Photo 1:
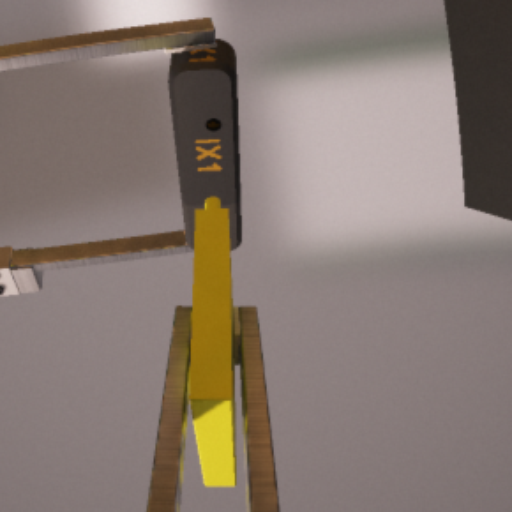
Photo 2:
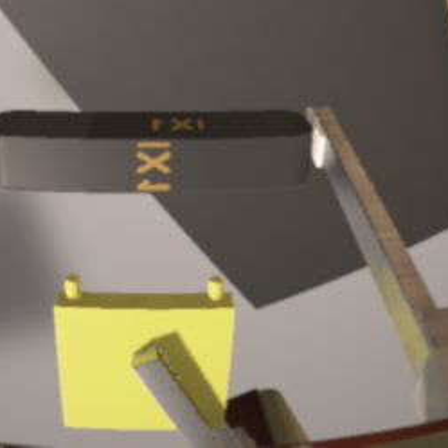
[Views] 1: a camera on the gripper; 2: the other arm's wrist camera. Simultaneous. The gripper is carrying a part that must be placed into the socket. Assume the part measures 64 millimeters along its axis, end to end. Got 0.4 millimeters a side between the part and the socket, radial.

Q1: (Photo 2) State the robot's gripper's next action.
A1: It's lined up and straight, so slide it straight in.

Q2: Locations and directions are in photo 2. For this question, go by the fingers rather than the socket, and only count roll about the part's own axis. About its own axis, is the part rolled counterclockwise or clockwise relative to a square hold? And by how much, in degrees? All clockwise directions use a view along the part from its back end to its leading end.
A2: Counterclockwise, 3°
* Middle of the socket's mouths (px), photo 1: (216, 174)
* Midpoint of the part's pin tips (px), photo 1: (216, 251)
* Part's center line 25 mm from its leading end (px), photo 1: (216, 319)
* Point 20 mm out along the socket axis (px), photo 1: (216, 216)
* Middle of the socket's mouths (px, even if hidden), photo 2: (145, 175)
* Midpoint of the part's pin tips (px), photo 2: (144, 278)
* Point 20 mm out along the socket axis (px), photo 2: (145, 237)
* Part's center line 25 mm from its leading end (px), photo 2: (144, 341)
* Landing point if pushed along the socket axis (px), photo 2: (143, 175)
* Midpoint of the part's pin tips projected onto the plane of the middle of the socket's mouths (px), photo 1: (217, 175)
